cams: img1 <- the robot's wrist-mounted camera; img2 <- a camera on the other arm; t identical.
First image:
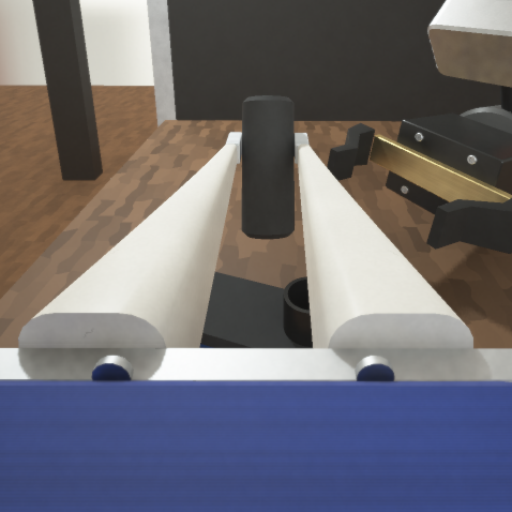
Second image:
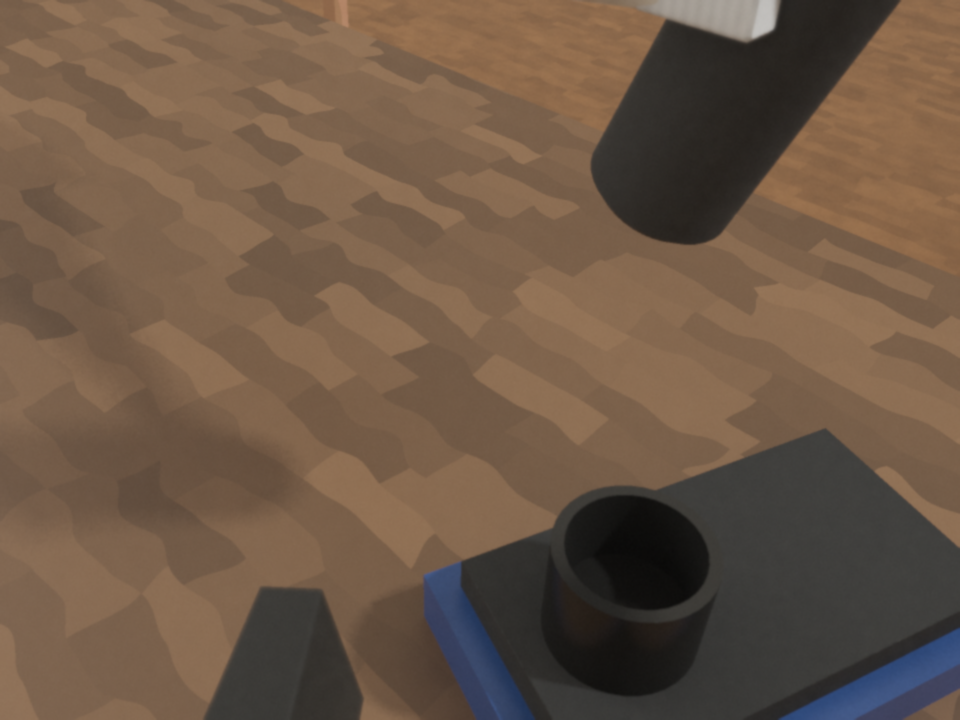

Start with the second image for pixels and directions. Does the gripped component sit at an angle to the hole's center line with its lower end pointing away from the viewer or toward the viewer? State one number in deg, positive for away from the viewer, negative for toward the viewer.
11
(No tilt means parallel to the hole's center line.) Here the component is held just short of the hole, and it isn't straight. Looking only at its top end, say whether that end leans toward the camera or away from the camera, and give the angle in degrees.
Toward the camera, 11°
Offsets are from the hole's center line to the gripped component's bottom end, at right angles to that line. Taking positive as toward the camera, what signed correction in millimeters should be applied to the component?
+25.8 mm
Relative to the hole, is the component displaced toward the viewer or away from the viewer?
Away from the viewer
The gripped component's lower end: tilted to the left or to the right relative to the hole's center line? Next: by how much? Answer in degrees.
left, 19°
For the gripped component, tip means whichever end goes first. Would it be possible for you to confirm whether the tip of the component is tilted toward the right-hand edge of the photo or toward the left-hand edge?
It is tilted toward the left-hand edge.
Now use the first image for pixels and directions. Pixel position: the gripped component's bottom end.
(268, 235)
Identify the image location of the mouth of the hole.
(310, 294)
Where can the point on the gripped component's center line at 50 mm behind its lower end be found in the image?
(268, 110)
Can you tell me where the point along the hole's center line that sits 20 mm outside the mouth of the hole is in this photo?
(311, 257)
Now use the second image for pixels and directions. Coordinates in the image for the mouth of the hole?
(636, 548)
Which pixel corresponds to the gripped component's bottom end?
(654, 196)
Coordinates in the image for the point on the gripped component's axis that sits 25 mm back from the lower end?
(750, 49)
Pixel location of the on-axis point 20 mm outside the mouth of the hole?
(658, 452)
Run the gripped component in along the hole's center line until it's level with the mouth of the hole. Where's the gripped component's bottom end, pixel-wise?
(613, 424)
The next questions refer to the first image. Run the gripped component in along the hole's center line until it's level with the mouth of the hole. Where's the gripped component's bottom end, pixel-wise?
(268, 323)
